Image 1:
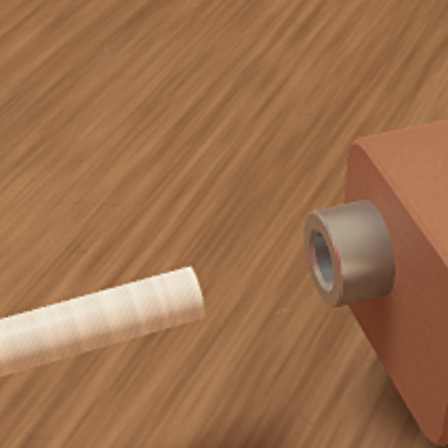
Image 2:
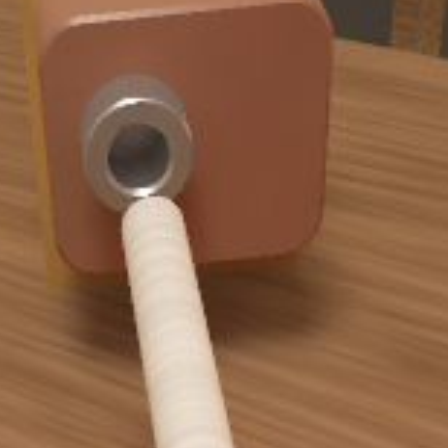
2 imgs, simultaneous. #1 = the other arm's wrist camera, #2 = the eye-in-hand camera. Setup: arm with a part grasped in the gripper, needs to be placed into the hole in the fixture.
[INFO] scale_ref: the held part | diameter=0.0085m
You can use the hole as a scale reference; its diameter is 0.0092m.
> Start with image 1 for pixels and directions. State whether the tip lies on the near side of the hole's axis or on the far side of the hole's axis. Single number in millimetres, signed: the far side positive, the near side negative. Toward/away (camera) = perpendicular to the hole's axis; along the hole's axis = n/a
+0.5
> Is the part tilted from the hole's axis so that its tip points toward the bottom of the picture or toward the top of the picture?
up
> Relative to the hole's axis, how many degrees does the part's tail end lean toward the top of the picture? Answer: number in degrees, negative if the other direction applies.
-3
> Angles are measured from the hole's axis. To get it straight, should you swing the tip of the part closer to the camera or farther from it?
farther
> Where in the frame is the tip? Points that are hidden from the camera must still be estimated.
[196, 292]
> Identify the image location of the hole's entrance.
[321, 260]
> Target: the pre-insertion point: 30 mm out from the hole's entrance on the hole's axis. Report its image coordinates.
[145, 301]
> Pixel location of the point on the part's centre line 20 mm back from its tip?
[74, 326]
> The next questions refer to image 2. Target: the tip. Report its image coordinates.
[152, 227]
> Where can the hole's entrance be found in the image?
[139, 159]
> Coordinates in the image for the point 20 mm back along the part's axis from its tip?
[167, 305]
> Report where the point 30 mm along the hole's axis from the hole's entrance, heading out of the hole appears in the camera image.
[158, 250]
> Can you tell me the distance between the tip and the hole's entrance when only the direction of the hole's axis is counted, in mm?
21.5 mm
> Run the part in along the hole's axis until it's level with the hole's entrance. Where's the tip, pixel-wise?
[139, 163]
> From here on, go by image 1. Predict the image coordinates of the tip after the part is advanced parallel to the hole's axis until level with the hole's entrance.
[321, 262]
